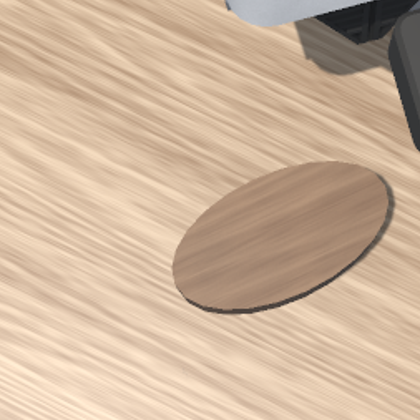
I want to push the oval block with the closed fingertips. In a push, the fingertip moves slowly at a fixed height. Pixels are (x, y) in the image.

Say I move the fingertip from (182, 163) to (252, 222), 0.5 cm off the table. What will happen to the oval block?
It slides along with almost no turn.
